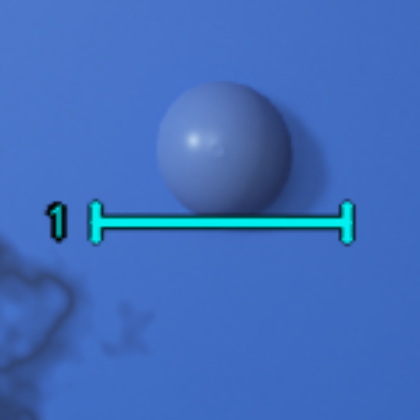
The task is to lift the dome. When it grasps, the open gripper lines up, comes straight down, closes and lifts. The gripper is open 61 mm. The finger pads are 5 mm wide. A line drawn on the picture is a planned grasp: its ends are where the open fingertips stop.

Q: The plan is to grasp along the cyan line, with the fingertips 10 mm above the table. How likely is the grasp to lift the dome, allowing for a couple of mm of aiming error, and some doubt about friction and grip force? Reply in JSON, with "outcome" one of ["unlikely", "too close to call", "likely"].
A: {"outcome": "unlikely"}
